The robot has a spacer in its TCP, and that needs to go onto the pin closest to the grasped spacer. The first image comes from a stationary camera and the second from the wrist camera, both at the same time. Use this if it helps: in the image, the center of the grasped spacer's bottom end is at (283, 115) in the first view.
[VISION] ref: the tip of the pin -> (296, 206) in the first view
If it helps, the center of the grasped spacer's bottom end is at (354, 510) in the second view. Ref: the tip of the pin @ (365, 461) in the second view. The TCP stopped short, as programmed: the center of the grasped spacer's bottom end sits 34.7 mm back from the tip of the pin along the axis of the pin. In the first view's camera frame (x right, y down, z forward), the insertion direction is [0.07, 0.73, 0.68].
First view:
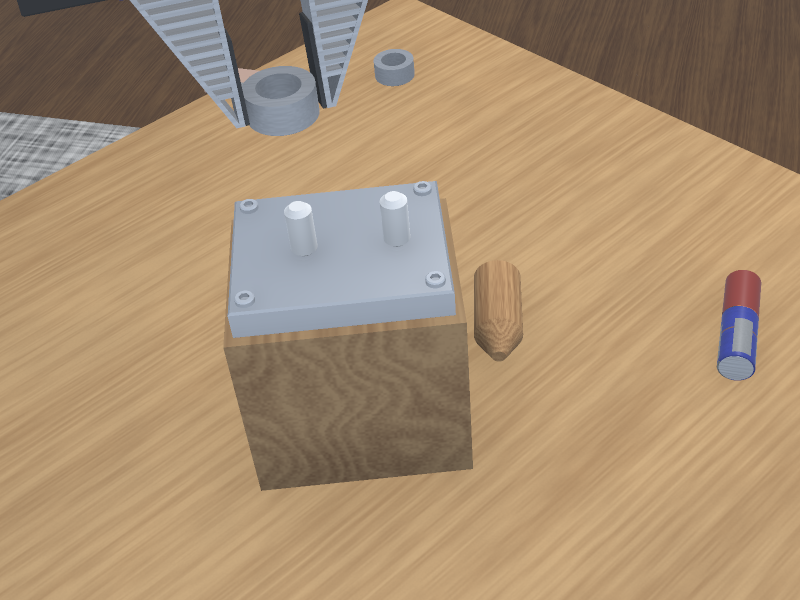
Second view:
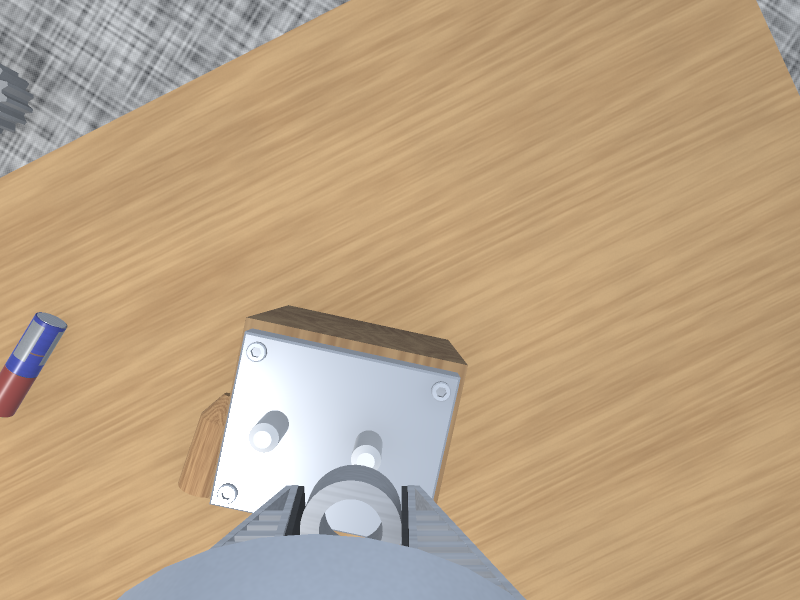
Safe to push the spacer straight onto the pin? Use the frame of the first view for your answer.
Yes. It's lined up and straight, so slide it straight on.
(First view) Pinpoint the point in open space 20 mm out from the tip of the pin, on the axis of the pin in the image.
(288, 155)
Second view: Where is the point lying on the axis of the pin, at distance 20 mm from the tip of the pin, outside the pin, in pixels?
(361, 487)
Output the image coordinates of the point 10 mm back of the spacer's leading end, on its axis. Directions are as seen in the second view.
(350, 529)
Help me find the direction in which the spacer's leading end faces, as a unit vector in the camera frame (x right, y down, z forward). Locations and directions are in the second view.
[0.00, -0.04, 1.00]
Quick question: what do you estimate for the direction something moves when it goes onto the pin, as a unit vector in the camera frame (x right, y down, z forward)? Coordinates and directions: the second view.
[0.00, -0.05, 1.00]
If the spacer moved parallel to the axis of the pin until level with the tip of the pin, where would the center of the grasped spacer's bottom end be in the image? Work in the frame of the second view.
(363, 461)
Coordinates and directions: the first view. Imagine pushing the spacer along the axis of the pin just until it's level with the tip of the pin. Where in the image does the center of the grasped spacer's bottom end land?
(299, 205)
